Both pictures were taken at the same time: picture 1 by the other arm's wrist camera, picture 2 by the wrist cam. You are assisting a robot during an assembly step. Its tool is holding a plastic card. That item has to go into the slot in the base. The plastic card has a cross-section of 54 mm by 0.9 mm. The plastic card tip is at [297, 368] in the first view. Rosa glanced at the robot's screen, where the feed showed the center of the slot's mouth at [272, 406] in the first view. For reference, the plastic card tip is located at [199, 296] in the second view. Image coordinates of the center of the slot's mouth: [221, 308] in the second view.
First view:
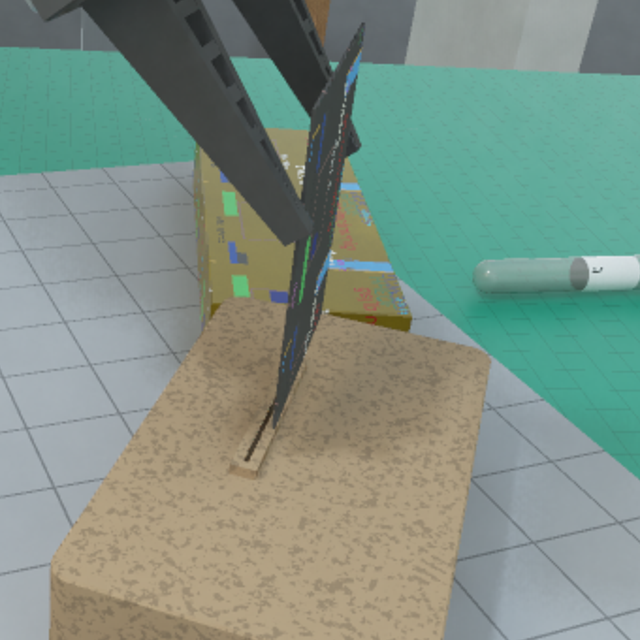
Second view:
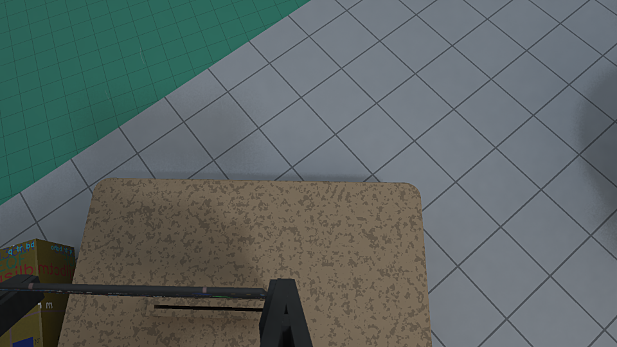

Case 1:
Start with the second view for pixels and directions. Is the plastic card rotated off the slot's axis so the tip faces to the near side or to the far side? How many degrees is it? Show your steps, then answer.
If it were straight, the plastic card would be seen about 17° from end-on
It's seen about 11° from end-on
Its rear end leans 17 - 11 = 6° to the near side, so its tip points to the far side
So: Far side, 6°
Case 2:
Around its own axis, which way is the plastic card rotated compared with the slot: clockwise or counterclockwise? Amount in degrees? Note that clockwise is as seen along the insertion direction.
Counterclockwise, 1°
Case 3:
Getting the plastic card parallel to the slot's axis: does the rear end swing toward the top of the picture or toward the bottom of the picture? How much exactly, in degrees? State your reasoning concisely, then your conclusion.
Tip at [199, 296]
50 mm back along its center line: [158, 293]
If it were straight, that would be at [136, 292]
The difference has a component of 0.3 px toward the bottom of the picture
At about 4.32 px/mm, that's 0.3 / 4.32 = 0.1 mm
Its rear end leans asin(0.1 / 50) = 0° that way
So: 0°
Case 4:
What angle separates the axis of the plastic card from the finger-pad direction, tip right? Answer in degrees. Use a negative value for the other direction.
-8
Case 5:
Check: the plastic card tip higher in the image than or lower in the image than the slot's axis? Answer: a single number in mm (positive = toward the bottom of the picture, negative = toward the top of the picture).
-4.3
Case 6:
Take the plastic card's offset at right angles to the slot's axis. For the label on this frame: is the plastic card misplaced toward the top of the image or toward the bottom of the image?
Top
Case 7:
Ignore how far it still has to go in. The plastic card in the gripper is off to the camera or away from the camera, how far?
Away from the camera, 6.3 mm.
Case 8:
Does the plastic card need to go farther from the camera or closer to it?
Closer to the camera, by 6.3 mm.
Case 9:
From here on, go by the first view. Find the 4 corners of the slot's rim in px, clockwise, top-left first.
[292, 360], [297, 361], [249, 459], [244, 458]
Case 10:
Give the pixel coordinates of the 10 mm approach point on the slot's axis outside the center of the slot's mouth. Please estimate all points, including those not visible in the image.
[277, 375]
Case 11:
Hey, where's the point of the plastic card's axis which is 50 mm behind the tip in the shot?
[320, 205]
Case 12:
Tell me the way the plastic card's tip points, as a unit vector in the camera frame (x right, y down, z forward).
[-0.03, 0.79, 0.62]
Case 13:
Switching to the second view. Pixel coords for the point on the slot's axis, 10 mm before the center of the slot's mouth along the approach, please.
[215, 309]
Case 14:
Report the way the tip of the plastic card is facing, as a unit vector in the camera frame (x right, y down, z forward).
[-0.07, 0.33, 0.94]
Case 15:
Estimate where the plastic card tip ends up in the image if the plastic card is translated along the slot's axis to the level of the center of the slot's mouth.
[207, 296]
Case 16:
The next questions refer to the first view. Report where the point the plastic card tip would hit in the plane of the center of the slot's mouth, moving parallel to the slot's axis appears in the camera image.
[293, 398]
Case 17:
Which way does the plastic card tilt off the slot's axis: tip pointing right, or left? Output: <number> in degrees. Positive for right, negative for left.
+1
